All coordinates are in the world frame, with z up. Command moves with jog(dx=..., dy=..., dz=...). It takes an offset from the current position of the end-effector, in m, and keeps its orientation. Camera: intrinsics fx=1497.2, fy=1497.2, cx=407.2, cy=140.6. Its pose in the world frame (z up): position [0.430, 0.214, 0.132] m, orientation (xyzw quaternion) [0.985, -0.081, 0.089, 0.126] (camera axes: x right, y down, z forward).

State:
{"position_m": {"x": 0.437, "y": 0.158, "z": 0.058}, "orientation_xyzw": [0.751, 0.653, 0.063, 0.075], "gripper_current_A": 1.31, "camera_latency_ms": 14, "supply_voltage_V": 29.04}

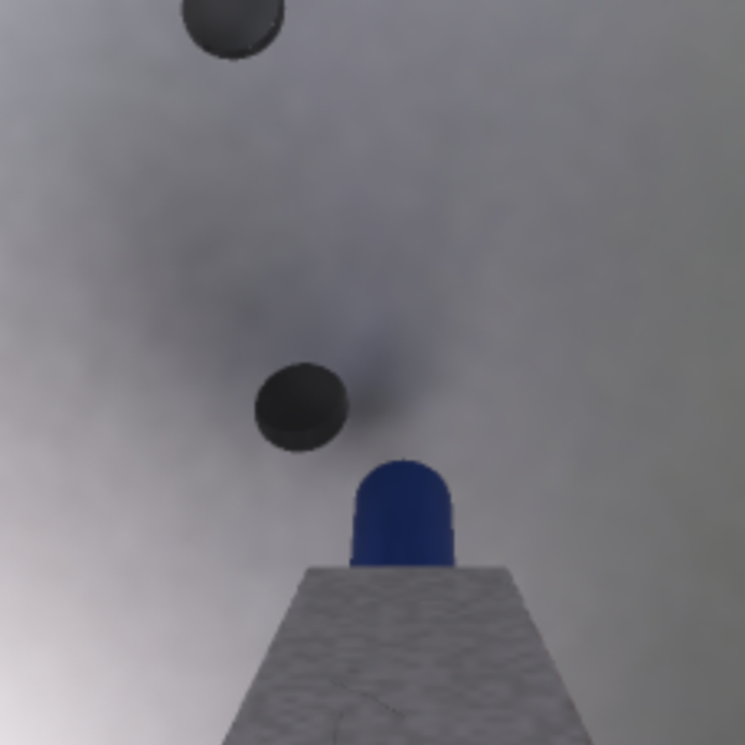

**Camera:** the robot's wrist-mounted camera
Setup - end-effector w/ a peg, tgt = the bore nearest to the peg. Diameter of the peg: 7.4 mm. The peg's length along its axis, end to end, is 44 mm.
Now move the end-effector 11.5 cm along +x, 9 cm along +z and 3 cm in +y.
jog(dx=0.115, dy=0.030, dz=0.090)
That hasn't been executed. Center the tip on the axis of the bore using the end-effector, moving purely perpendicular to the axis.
jog(dx=-0.006, dy=0.006, dz=0.000)
